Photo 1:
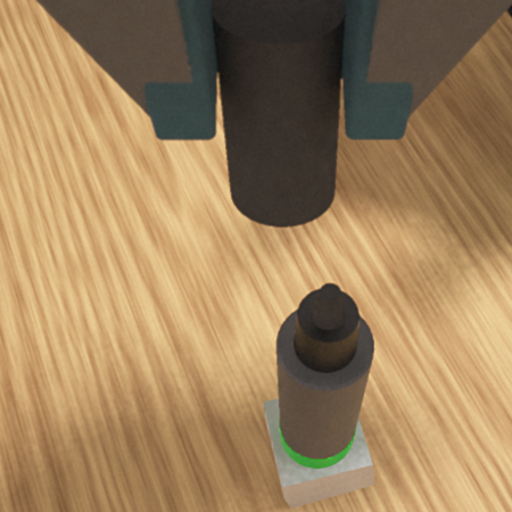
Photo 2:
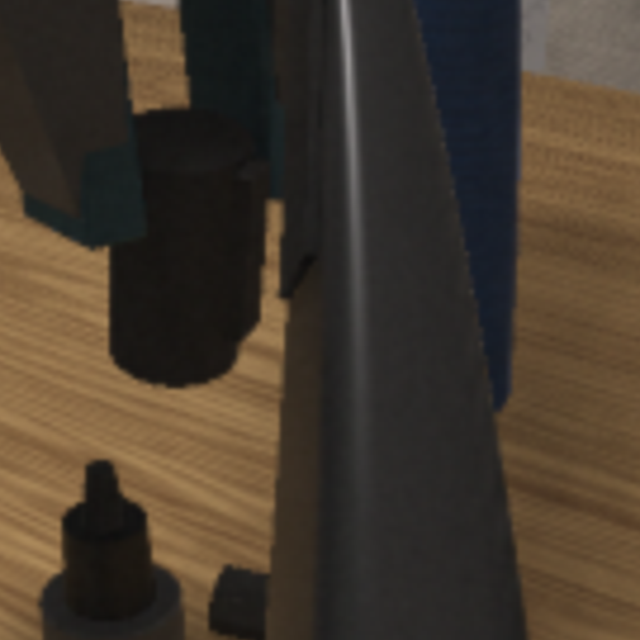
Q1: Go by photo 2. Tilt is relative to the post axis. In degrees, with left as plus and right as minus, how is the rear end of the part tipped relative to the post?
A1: -4°
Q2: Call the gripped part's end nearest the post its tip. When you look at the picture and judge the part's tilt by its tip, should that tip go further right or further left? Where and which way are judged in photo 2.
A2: The tip should go further right.
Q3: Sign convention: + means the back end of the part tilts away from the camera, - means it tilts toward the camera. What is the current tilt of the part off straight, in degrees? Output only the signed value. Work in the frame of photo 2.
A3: -9
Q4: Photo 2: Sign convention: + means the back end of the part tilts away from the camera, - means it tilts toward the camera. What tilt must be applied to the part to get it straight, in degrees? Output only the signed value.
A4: +9
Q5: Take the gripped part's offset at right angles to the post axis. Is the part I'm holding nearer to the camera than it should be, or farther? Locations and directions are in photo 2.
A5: It's nearer than it should be.
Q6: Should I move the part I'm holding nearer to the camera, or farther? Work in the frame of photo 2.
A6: I should move it farther.
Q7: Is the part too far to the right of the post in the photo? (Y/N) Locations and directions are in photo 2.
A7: Y
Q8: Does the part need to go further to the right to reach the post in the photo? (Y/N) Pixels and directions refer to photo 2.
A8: N
